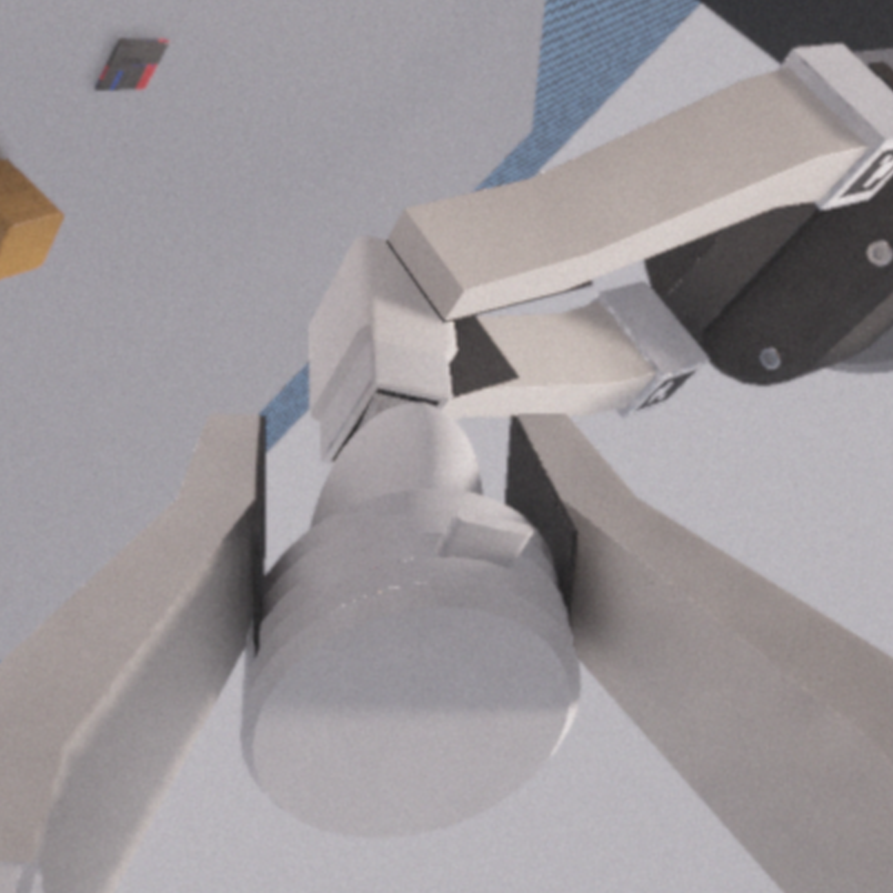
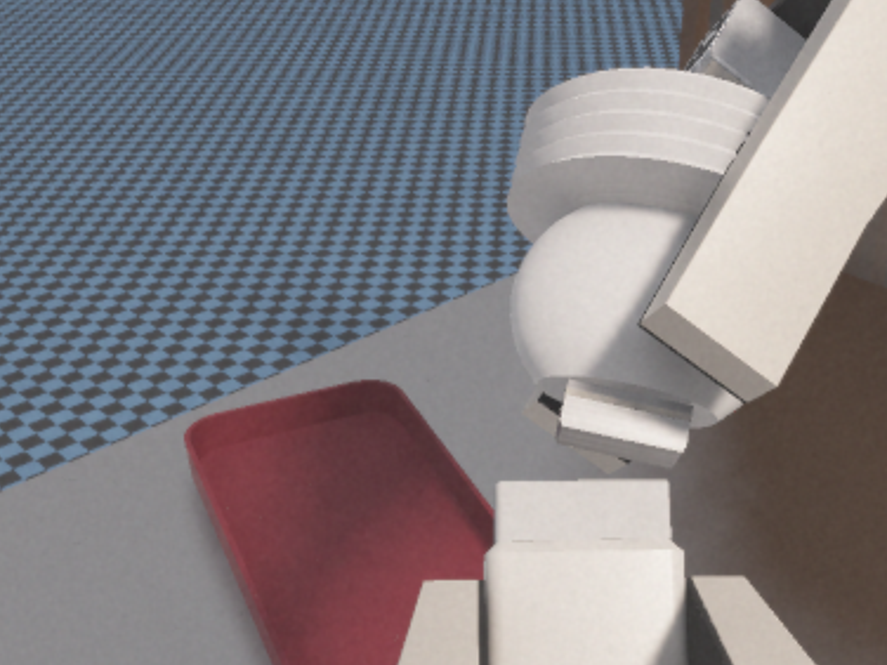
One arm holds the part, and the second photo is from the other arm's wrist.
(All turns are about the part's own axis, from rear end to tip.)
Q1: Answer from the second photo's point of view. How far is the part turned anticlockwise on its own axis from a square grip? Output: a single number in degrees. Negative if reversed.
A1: 17.0

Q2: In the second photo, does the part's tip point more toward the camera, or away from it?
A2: toward
